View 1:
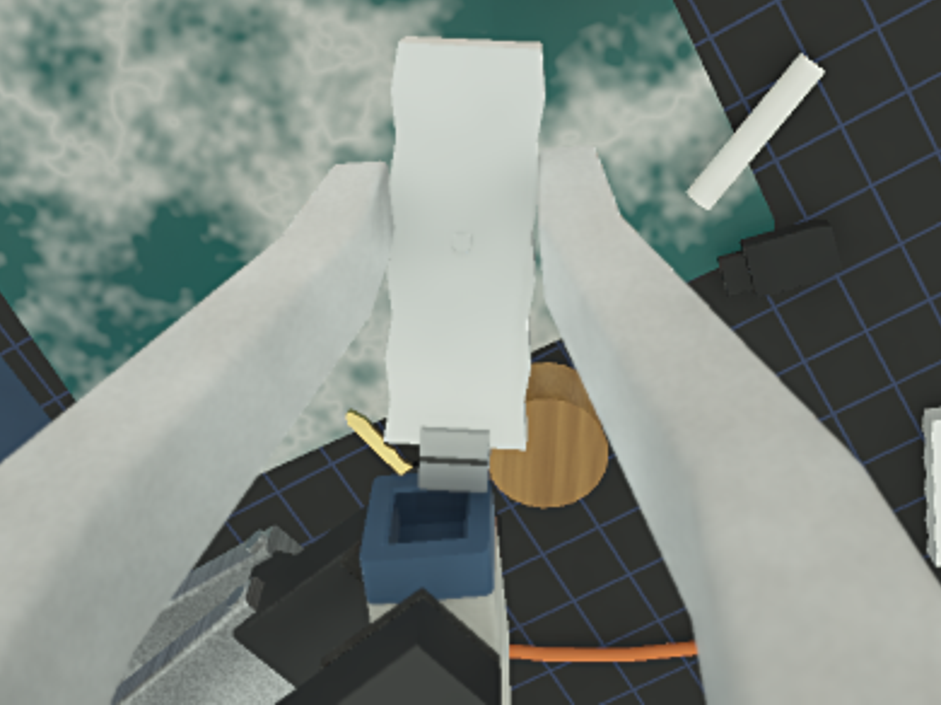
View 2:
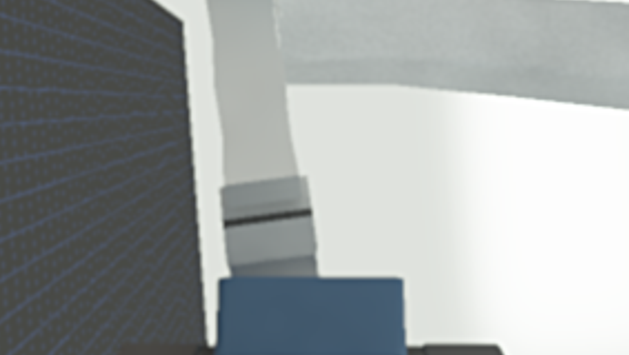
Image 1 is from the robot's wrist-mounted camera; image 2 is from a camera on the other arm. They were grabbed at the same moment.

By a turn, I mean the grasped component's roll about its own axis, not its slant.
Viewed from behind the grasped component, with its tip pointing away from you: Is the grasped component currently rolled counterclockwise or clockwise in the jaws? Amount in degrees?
counterclockwise, 1 degree
